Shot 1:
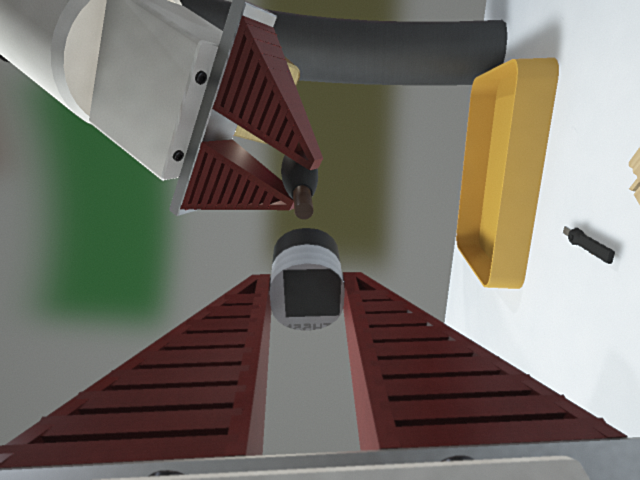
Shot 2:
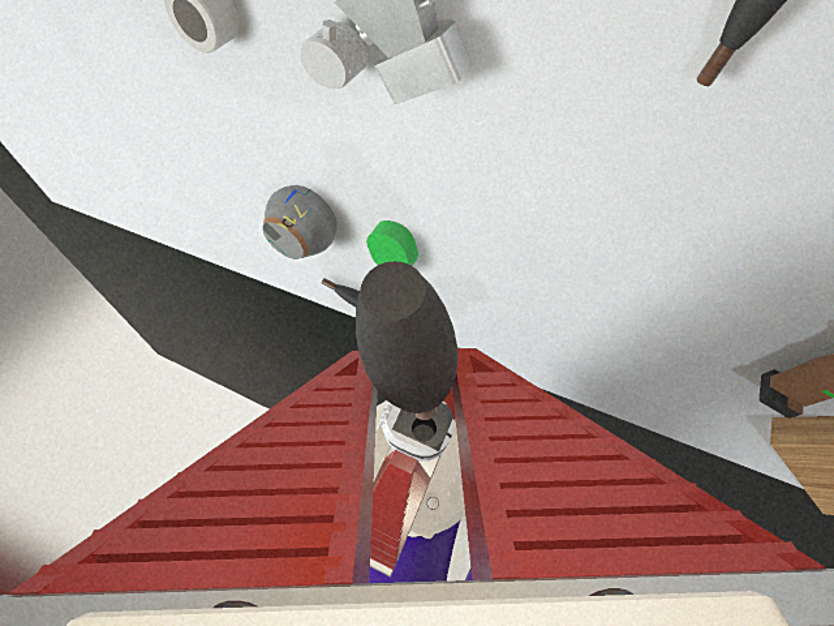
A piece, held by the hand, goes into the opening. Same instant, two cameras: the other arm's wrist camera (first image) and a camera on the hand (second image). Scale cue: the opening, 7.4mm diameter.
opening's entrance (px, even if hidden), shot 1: (301,250)
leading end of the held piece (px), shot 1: (304,211)
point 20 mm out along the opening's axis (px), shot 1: (300,214)
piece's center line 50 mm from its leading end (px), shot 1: (298,164)
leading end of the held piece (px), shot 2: (425,407)
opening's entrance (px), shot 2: (424,428)
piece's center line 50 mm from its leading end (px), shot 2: (406,340)
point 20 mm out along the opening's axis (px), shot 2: (425,415)
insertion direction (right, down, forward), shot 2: [-0.01, 0.39, 0.92]
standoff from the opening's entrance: 23.6 mm
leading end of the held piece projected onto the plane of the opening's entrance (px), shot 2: (423,423)
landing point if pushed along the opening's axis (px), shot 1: (305,252)
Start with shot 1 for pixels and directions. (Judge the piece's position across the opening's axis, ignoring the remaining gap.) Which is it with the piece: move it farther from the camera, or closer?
Move it closer to the camera, 0.8 mm.
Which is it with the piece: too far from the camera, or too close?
Too far from the camera, 0.8 mm.
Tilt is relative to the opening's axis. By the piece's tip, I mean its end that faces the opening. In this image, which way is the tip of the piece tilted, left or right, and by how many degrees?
Right, 2 degrees
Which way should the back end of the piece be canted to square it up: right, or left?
It should be canted right.
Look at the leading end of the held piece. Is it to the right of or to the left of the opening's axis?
right
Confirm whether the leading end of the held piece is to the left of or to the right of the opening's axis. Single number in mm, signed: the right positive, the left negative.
1.2
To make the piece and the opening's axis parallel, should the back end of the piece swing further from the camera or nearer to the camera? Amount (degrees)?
nearer, 4°
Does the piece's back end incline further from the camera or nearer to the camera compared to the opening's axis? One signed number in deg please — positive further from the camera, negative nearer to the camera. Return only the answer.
4
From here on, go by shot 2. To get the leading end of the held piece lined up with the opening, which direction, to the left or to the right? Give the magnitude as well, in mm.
right, 0.2 mm
